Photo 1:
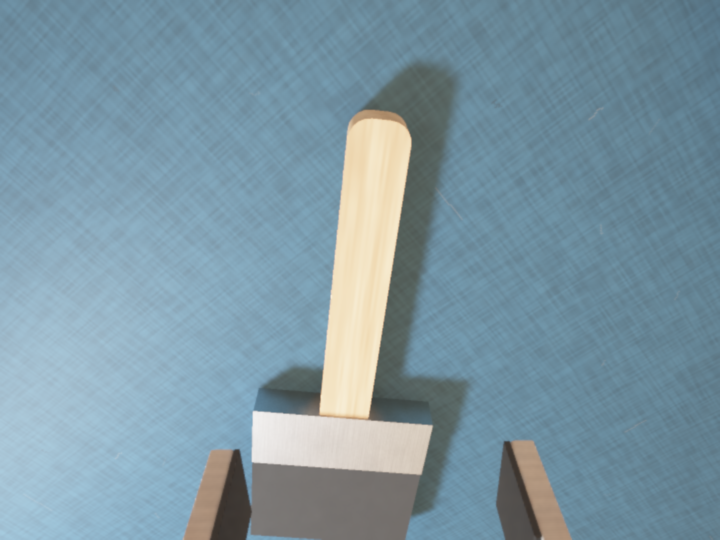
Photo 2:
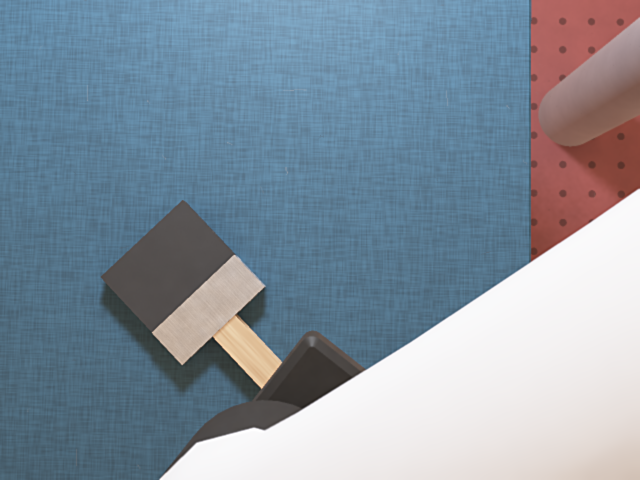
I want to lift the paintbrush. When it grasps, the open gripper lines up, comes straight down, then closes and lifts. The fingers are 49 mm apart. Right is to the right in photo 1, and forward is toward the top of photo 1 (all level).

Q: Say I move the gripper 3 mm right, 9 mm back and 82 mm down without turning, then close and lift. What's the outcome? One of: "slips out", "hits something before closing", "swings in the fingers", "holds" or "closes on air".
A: holds

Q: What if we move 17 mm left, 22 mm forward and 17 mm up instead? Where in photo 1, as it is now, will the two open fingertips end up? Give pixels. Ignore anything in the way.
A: (96, 472) and (430, 462)
